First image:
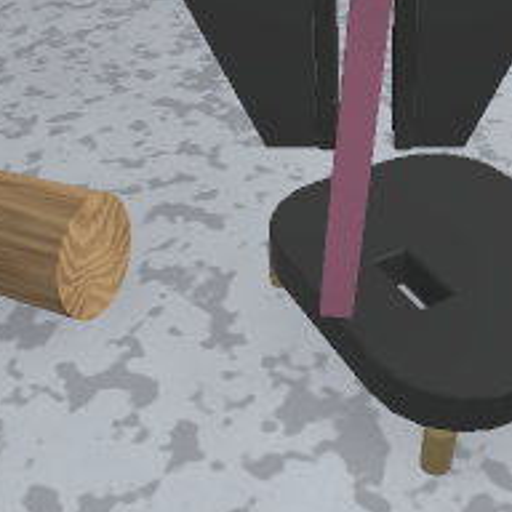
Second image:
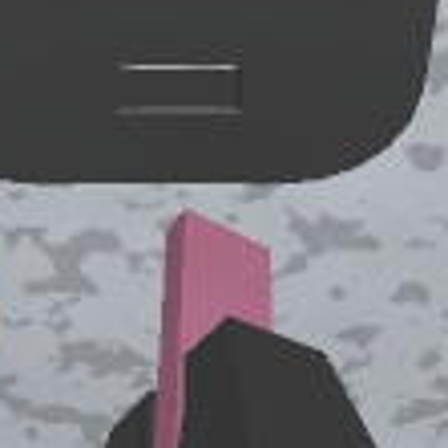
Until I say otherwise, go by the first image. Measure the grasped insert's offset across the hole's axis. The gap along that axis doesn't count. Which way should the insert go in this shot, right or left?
It should go right.

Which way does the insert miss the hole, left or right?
left

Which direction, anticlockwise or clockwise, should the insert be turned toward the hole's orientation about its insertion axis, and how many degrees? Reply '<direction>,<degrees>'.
anticlockwise,32

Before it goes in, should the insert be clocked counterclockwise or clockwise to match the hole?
counterclockwise

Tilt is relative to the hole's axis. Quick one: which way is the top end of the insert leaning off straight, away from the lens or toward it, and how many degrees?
Away from the lens, 4°

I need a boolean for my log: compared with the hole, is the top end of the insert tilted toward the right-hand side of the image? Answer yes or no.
yes

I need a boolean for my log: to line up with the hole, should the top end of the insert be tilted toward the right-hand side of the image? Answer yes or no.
no

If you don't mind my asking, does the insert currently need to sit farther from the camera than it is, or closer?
farther

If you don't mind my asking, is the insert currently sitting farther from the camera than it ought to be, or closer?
closer

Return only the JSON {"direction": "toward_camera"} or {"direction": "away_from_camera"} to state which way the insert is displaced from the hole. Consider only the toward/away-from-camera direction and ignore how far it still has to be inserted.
{"direction": "toward_camera"}
